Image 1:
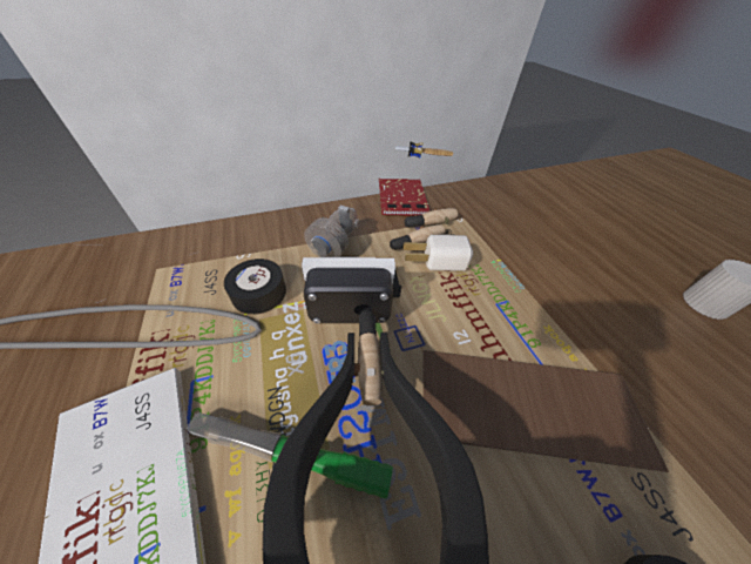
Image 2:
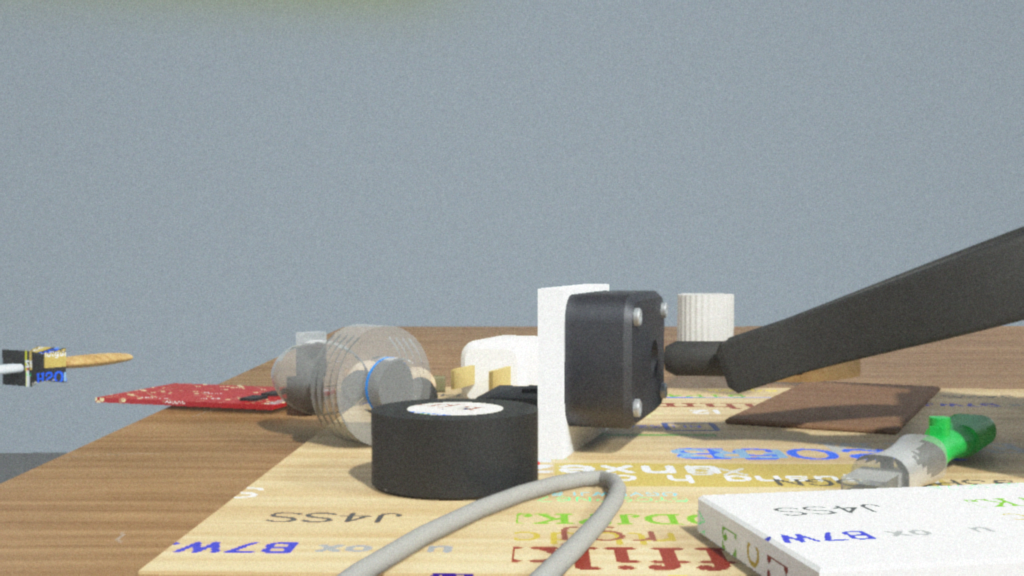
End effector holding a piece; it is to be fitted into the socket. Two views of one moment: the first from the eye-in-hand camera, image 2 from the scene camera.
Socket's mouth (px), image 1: (362,310)
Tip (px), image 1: (366,313)
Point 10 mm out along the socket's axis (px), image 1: (363,324)
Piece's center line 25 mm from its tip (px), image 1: (369,352)
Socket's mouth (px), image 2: (654,359)
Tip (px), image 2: (665,358)
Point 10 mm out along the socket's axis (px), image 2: (691,360)
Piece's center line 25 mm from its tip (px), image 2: (759,359)
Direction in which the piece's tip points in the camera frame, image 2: [-0.96, 0.01, 0.27]
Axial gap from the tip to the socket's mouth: 2.7 mm
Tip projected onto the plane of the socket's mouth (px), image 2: (656,358)
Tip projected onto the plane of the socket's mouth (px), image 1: (366,309)
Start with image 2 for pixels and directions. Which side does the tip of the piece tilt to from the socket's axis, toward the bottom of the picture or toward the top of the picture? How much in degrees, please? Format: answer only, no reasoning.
Down, 1 degree
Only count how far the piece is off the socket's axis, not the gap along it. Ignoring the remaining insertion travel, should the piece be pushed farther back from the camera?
No.
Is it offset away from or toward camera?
Away
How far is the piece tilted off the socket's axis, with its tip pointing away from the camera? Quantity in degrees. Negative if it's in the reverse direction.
-1
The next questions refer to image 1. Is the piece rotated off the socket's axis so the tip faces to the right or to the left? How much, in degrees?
Left, 1 degree
